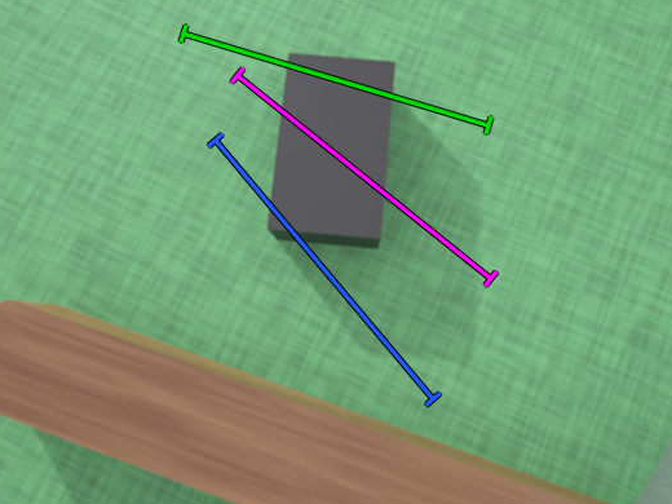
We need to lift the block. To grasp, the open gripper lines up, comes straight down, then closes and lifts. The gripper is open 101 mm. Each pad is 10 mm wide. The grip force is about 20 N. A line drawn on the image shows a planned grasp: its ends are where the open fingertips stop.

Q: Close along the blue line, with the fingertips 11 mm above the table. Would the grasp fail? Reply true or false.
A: true
